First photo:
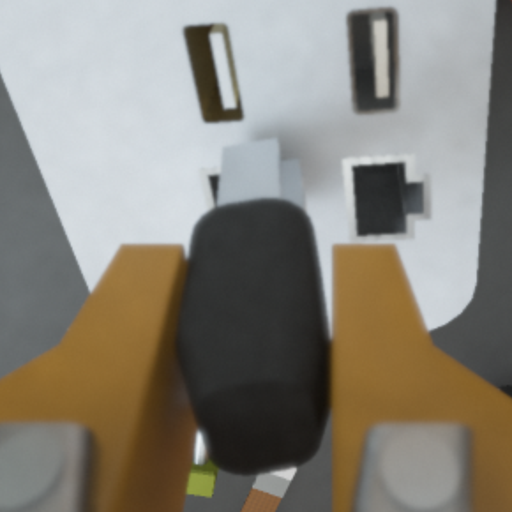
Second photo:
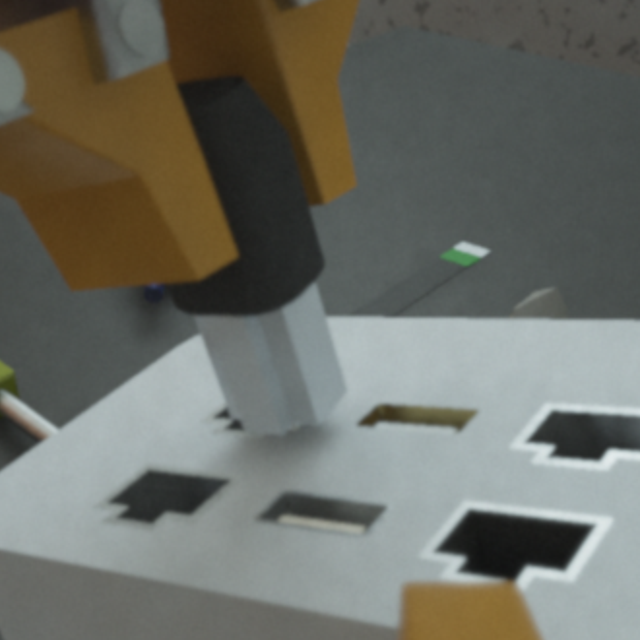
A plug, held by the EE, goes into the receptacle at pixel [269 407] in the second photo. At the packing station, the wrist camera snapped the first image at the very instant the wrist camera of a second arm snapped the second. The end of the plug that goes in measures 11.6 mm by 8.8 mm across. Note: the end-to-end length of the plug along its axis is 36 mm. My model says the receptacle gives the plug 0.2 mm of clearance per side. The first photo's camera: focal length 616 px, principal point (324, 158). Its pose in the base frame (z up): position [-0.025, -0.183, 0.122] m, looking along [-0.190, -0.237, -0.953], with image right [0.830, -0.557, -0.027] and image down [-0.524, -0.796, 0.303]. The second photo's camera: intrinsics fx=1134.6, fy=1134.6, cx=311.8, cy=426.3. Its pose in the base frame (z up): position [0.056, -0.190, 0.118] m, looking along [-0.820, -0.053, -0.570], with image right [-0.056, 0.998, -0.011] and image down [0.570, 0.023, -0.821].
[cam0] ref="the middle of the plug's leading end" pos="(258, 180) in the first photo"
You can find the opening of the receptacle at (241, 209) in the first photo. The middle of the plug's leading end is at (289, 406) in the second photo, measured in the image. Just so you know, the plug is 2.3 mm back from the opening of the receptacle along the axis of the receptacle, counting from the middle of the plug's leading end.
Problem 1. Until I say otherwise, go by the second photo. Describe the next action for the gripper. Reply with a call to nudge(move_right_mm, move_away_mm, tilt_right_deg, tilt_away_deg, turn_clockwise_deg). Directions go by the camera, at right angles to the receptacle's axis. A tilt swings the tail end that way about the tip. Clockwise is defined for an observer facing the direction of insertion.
nudge(-2.3, 6.6, 2, 6, 2)
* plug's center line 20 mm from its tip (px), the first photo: (258, 290)
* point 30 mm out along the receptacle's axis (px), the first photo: (203, 405)
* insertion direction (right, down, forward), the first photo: [0.00, -0.55, 0.84]
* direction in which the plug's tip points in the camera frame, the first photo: [-0.09, -0.51, 0.86]
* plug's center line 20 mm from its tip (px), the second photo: (235, 243)
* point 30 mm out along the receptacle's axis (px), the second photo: (196, 156)
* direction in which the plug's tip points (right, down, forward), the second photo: [0.26, 0.81, 0.52]
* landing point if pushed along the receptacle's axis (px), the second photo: (294, 425)
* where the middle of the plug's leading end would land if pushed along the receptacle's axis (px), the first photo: (260, 170)
